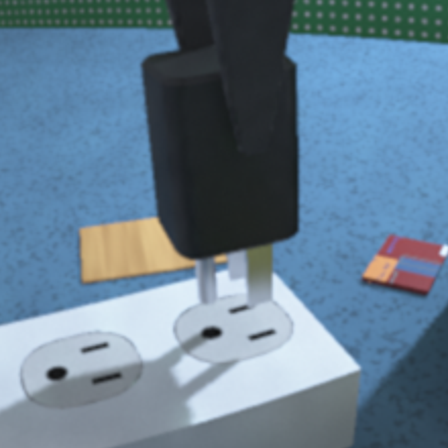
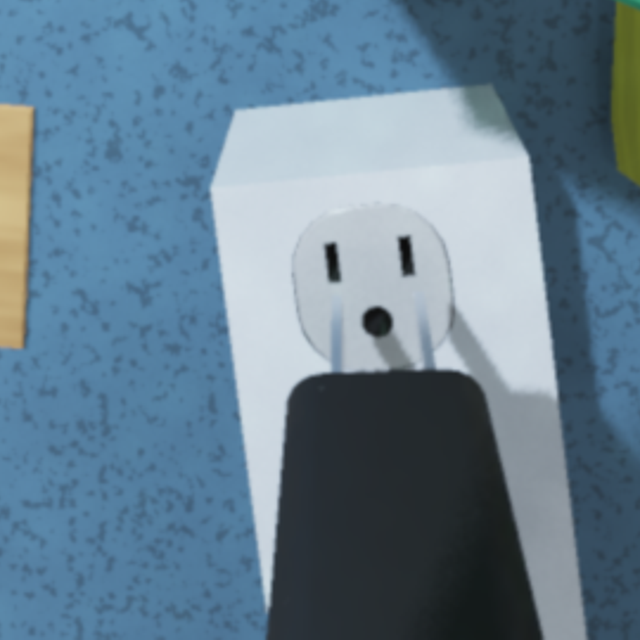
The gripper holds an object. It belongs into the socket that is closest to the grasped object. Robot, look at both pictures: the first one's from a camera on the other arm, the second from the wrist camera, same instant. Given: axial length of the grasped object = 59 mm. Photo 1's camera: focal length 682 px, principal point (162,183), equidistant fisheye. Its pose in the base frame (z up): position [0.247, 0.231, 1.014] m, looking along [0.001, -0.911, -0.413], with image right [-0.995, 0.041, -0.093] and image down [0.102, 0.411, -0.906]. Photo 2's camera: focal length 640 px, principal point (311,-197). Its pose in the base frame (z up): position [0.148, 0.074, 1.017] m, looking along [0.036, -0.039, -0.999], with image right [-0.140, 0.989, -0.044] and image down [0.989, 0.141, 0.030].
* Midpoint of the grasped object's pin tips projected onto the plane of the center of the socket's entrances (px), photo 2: (377,290)

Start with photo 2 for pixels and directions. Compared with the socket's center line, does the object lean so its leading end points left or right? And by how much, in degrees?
0°
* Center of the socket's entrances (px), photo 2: (373,288)
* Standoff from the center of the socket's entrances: 10 mm

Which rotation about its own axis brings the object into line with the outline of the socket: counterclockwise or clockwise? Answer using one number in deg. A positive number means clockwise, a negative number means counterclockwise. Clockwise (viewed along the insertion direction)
-3
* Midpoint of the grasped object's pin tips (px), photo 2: (381,343)
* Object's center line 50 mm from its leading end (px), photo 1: (218,98)
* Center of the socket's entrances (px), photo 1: (233,326)
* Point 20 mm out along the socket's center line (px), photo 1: (229,259)
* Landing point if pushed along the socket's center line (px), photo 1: (232,328)
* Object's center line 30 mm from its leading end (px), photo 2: (399,584)
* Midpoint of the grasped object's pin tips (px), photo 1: (230,295)

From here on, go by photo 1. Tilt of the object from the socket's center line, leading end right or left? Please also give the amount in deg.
0°
